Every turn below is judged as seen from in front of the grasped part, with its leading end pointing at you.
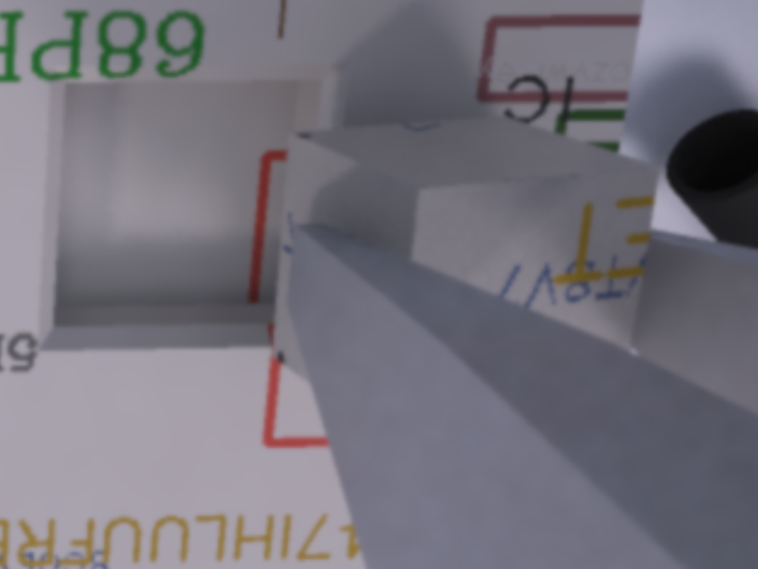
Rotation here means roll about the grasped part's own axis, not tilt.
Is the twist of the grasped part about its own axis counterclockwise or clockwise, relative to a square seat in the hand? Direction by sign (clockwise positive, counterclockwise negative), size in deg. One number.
+1
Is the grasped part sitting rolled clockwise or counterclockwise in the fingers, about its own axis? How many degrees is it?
clockwise, 1 deg
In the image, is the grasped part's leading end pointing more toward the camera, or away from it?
away
